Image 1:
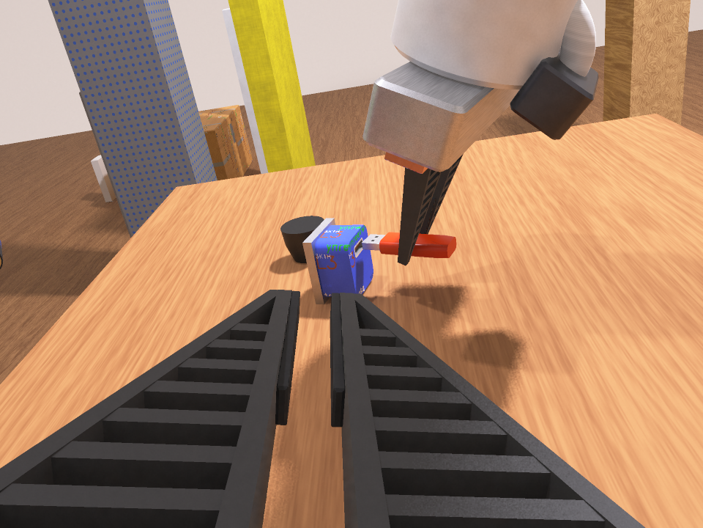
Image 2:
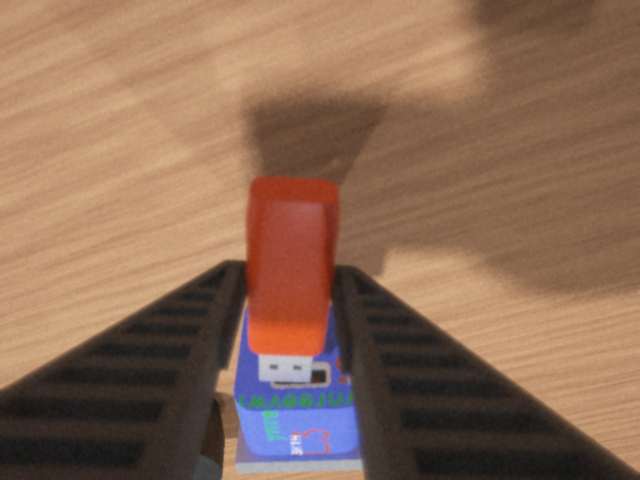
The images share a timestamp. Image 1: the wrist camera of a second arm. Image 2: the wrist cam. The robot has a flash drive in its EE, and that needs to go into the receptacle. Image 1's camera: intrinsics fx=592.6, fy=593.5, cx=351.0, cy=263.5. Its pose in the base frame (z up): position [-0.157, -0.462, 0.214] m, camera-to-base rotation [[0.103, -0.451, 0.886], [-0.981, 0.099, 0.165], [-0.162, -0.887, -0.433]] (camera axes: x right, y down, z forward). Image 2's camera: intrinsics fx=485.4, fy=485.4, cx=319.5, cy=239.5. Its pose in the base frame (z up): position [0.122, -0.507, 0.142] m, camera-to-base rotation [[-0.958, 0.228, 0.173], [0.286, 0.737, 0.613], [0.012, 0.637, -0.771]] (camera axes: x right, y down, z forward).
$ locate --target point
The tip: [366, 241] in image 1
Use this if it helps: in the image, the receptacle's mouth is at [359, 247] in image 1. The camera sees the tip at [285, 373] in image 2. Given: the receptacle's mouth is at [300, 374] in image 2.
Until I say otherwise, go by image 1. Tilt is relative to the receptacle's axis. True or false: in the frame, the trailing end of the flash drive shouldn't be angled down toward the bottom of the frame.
True
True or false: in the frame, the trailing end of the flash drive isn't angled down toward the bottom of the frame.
False
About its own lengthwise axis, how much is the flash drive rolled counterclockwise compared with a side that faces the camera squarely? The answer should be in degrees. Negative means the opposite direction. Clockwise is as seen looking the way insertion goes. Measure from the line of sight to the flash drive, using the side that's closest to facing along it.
27.0
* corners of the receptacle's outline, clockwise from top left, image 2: [275, 366], [326, 365], [326, 383], [274, 384]
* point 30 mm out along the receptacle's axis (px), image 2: [291, 288]
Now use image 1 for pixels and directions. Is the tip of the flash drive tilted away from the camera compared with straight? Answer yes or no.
yes
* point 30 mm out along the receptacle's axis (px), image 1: [408, 248]
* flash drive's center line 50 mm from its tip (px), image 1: [448, 247]
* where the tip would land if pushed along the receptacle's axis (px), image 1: [360, 241]
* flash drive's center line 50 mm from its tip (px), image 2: [294, 200]
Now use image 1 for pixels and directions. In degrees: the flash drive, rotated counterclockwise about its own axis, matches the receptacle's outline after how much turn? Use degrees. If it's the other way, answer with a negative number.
0.0
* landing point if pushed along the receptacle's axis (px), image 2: [286, 383]
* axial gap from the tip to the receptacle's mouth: 4 mm
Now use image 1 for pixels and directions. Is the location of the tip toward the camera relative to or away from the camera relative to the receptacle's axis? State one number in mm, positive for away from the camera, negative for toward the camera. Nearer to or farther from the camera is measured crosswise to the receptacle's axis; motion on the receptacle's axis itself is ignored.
2
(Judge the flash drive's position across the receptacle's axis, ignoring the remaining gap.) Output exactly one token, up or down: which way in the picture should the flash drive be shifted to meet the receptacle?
down
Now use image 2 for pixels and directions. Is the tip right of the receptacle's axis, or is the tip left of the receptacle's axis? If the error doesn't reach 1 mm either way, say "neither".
left
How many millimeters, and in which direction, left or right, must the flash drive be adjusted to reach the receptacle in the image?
4 mm, right
